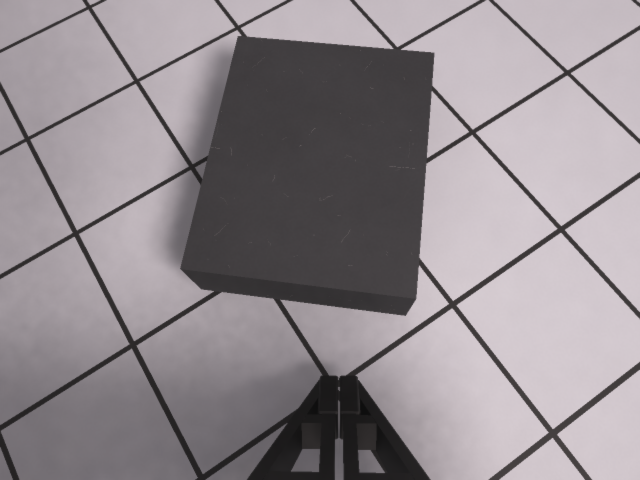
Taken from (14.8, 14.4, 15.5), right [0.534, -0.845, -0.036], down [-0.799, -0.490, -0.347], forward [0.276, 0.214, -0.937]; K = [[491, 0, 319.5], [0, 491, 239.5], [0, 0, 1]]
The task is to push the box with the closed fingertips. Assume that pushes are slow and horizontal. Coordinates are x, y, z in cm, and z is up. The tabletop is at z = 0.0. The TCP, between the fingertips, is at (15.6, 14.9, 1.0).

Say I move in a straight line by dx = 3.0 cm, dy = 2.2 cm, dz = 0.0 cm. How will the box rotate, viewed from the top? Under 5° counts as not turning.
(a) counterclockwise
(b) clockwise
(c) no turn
c

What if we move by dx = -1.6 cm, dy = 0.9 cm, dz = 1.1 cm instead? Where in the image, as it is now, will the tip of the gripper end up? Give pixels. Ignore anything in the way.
(276, 422)

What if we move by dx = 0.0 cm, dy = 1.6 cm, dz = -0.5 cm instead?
(293, 359)
